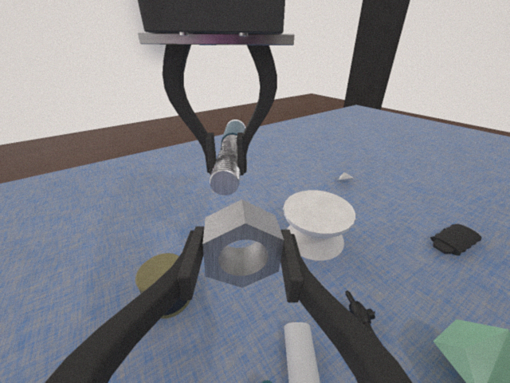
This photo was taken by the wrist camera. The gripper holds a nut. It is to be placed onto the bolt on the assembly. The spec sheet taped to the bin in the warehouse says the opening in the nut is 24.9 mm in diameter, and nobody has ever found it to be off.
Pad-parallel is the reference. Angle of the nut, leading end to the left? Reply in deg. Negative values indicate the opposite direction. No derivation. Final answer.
7
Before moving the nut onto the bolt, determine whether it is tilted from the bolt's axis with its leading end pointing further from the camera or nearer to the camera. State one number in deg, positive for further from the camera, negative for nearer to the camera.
1
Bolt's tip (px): (224, 183)
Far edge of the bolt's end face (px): (222, 195)
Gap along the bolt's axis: 55 mm
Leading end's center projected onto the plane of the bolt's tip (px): (243, 185)
